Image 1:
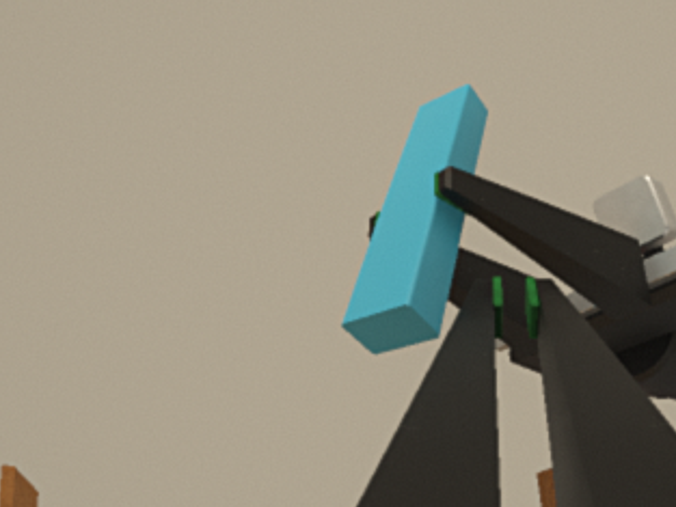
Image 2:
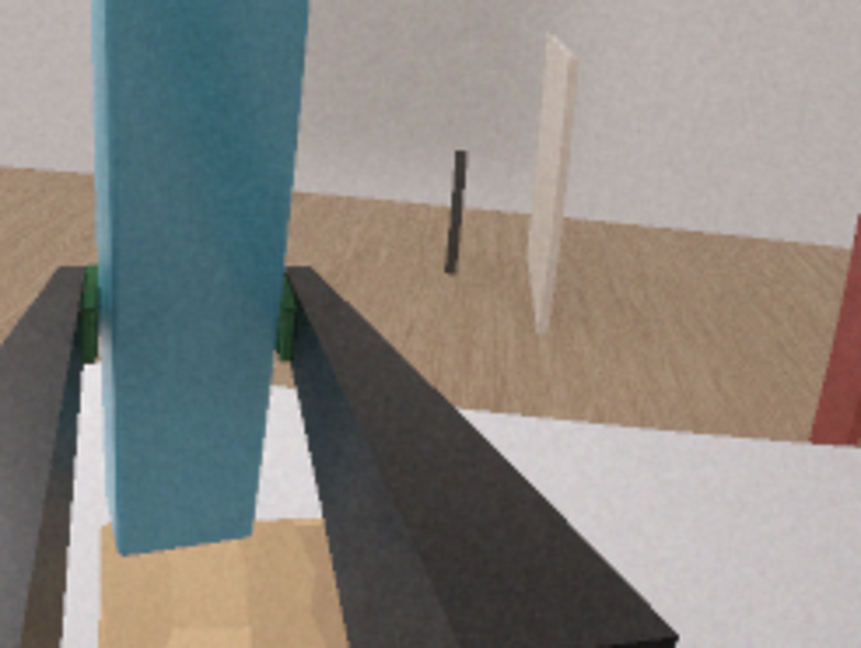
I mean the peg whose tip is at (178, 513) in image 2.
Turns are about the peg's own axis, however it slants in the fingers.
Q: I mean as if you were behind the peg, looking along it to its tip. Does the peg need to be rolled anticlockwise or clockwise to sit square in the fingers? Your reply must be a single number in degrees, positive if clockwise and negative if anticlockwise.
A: 10
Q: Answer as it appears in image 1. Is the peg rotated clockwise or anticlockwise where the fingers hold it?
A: clockwise
